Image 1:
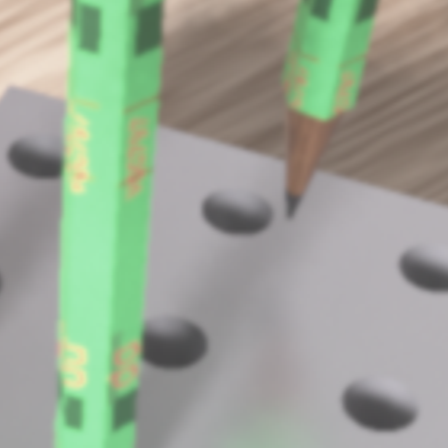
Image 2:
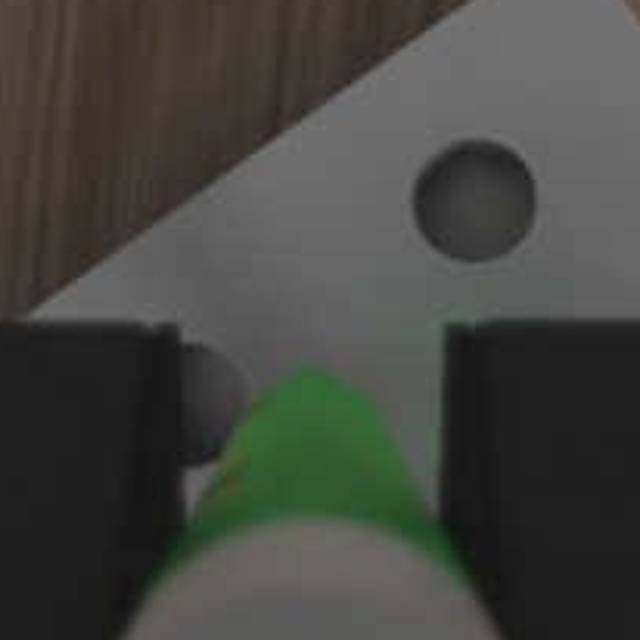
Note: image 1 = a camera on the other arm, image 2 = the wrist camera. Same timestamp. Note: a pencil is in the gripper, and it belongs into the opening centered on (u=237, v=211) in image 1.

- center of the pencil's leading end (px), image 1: [289, 217]
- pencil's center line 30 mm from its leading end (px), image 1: [330, 37]
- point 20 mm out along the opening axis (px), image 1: [250, 92]
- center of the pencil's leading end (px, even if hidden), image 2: [312, 414]
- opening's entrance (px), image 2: [185, 406]
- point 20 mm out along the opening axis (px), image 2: [143, 422]
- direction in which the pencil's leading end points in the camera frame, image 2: [-0.04, 0.14, 0.99]
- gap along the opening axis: 7.0 mm
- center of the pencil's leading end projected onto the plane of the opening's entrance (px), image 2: [320, 409]
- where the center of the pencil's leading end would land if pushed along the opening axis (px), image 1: [283, 257]
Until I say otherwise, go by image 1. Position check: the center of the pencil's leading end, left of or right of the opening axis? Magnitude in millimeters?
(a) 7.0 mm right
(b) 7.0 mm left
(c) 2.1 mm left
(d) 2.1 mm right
a
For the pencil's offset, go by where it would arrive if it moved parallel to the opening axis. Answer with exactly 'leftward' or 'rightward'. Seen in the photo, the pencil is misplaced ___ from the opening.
rightward
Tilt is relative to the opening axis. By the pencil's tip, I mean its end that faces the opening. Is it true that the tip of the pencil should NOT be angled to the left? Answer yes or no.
yes
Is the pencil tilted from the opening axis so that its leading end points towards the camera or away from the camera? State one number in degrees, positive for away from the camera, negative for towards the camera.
4
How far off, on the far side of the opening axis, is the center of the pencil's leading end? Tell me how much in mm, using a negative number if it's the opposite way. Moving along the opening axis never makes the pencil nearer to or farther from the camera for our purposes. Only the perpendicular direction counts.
-8.2
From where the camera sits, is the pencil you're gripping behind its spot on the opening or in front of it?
In front
